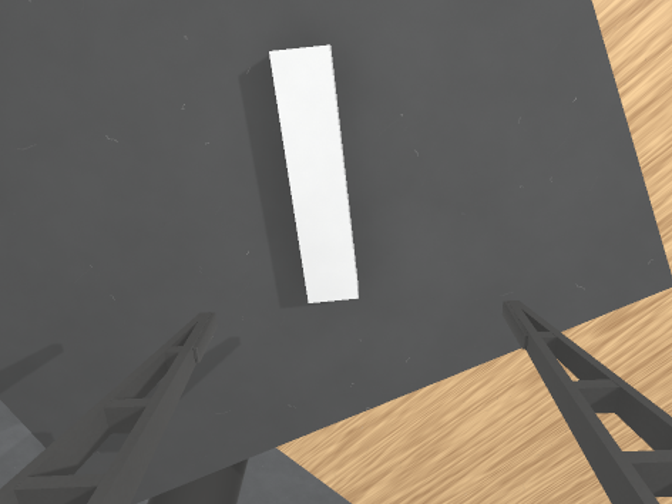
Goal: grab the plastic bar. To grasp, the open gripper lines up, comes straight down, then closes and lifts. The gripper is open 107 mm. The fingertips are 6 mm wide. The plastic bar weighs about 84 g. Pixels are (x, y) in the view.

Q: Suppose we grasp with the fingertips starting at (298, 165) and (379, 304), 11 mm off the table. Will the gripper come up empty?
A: Yes
